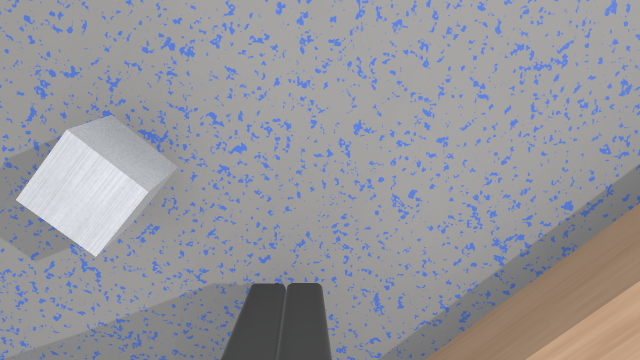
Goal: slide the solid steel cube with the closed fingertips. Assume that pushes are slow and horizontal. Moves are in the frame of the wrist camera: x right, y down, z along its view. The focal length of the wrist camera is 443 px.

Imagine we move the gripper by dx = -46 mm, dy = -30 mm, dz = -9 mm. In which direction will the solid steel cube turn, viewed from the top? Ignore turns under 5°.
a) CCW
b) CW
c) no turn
b
